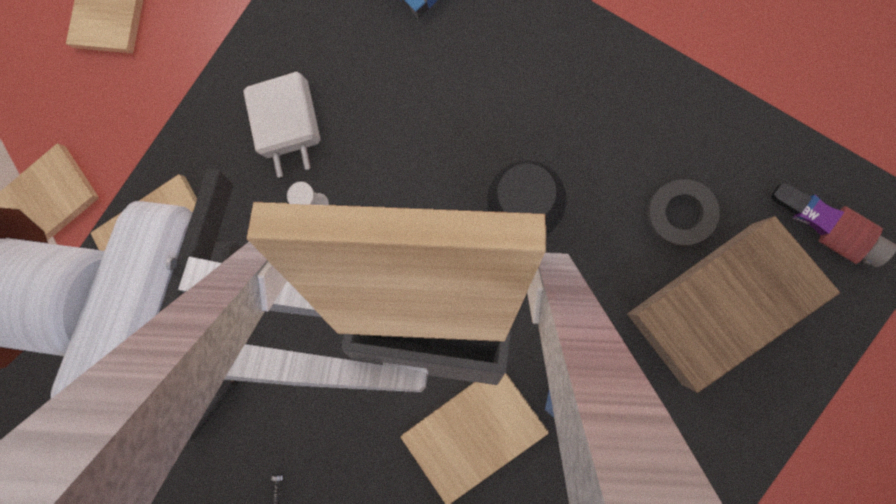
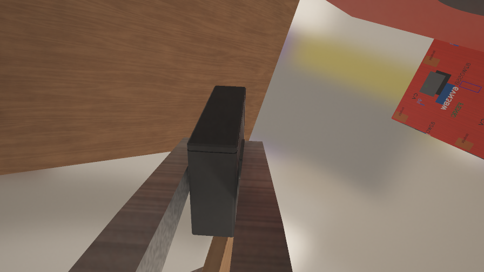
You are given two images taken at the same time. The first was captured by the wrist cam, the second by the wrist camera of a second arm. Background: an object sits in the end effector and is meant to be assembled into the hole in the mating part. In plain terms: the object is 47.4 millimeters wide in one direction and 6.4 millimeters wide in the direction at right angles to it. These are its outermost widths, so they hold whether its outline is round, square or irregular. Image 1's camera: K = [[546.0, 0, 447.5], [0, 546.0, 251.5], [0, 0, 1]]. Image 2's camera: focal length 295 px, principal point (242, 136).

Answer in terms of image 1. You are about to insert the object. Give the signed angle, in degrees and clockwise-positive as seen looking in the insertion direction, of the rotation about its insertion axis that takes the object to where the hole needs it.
+5.5°
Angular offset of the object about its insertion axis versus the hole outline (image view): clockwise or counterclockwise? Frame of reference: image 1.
counterclockwise
